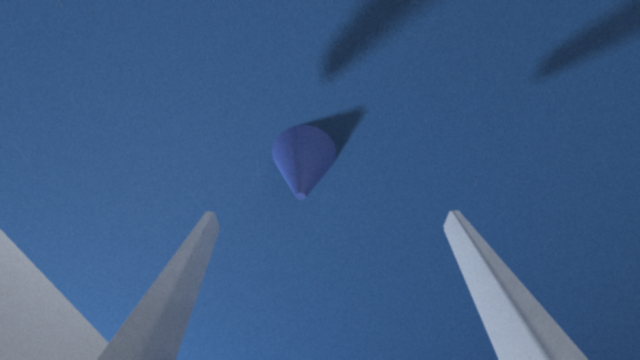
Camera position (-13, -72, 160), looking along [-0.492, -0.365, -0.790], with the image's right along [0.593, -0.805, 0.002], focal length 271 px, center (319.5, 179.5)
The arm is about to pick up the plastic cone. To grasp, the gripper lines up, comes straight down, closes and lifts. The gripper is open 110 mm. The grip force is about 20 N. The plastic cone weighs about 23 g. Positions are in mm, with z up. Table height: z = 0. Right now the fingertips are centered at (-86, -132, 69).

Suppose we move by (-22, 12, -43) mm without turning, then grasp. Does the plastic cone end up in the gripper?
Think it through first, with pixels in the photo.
Open fingertips: (205, 181) and (380, 181)
Their height above the table: 25 mm
Way in: clear.
The fingers overlap it by 19 mm from their tips.
Width at the pads: 21 mm
Once gripped, the pads press on it about 25° from head-on.
Weight: about 23 g
Center of mass: (303, 164), 3 mm horizontally from the middle of where it's gripped
The pads can hold that.
Answer: Yes.
